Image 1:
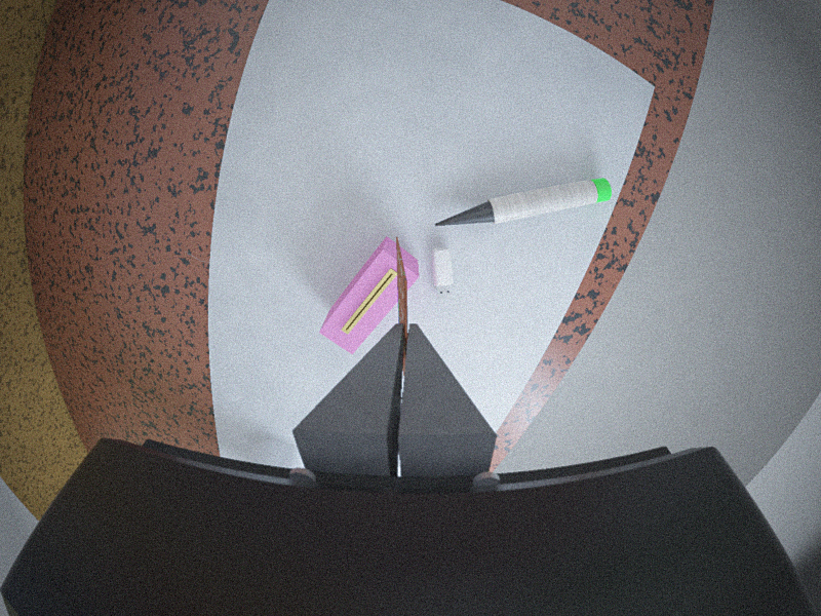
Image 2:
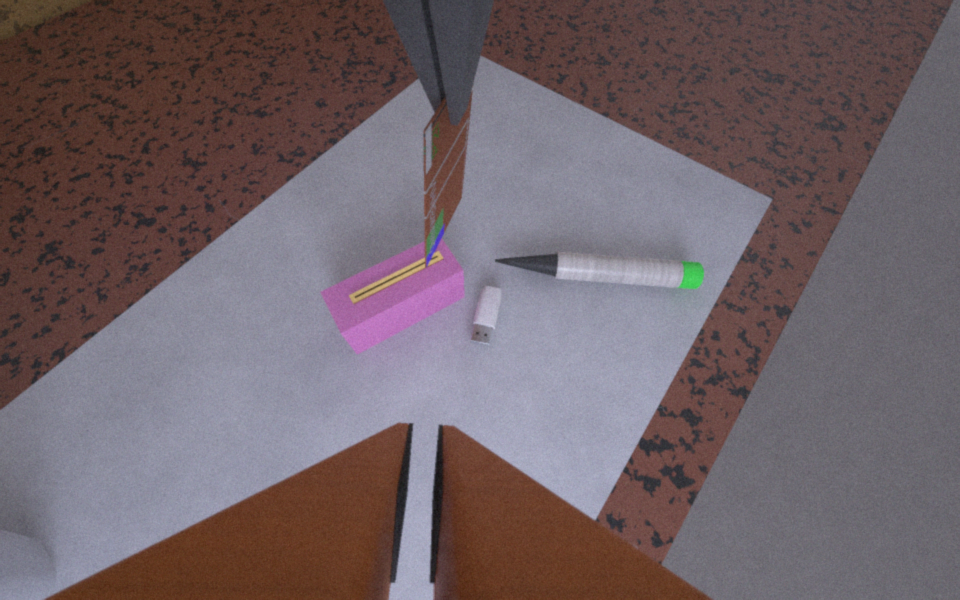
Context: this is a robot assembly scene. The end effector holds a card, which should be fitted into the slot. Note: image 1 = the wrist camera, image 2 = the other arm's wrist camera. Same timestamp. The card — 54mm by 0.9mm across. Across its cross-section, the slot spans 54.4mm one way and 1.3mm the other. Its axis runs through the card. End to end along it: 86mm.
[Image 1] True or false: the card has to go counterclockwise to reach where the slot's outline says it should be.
False.
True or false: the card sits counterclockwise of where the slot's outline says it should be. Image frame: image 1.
True.
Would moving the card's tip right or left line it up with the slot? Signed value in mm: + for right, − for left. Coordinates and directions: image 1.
-16
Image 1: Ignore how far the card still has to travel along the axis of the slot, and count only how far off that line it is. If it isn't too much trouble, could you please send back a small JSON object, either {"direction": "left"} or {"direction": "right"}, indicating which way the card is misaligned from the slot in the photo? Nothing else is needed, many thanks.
{"direction": "right"}
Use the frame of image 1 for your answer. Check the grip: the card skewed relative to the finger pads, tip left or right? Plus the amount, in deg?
Left, 6°
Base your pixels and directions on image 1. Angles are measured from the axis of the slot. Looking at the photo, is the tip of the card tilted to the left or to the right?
To the left.
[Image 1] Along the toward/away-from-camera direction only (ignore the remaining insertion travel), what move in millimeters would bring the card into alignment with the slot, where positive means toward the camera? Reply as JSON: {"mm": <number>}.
{"mm": -29}
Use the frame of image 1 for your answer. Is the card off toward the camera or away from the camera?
toward the camera
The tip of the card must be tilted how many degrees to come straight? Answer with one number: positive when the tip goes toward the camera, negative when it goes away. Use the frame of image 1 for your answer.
+5°
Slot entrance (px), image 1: [367, 303]
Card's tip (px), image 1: [397, 282]
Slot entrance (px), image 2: [397, 276]
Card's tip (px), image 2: [444, 230]
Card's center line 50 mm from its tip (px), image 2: [448, 161]
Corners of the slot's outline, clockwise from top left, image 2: [355, 295], [435, 256], [436, 257], [356, 297]
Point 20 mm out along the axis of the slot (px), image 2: [391, 258]
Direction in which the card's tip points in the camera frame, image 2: [-0.11, 0.49, 0.87]
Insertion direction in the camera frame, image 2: [-0.01, 0.44, 0.90]
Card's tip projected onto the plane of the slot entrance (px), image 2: [446, 253]
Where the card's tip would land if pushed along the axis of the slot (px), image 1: [399, 268]
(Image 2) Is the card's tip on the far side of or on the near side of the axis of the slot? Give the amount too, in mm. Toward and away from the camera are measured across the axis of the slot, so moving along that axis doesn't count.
Far side, 9 mm
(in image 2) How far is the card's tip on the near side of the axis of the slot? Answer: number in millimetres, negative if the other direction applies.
-9
